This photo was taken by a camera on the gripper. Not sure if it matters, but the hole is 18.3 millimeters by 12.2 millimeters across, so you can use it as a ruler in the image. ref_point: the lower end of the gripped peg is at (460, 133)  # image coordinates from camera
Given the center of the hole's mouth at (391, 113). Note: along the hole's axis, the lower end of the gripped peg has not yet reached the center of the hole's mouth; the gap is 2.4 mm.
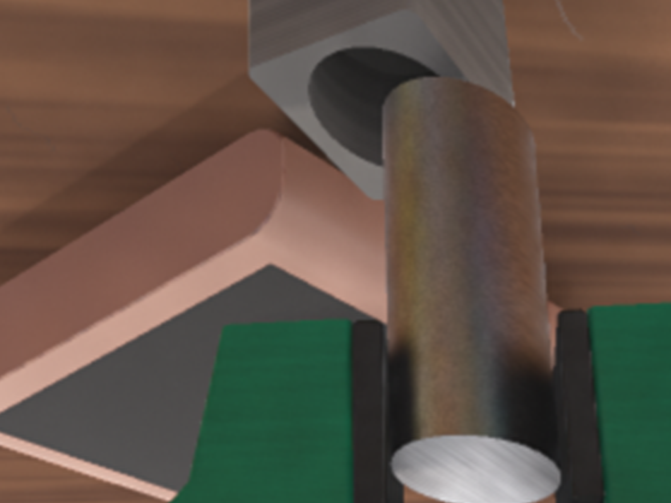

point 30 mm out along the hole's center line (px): (408, 421)
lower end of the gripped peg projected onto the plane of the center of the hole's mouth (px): (458, 112)
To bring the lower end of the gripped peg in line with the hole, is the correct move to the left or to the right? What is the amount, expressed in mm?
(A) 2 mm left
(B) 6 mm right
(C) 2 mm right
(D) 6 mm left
D
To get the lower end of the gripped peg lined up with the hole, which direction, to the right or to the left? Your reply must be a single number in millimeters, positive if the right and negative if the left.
-6
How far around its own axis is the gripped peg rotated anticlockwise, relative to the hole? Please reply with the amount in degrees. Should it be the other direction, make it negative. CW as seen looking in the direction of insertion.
0
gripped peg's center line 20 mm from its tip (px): (471, 342)
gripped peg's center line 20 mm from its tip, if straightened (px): (477, 332)
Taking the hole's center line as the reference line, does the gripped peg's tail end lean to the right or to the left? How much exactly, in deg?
left, 1°
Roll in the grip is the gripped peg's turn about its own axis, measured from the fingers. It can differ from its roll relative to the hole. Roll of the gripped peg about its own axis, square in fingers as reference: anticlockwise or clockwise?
anticlockwise
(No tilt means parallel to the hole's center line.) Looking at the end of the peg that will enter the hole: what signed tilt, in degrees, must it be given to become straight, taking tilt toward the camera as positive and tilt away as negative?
-5°
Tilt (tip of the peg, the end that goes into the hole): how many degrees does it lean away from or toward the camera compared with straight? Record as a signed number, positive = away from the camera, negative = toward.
-5°
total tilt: 5°
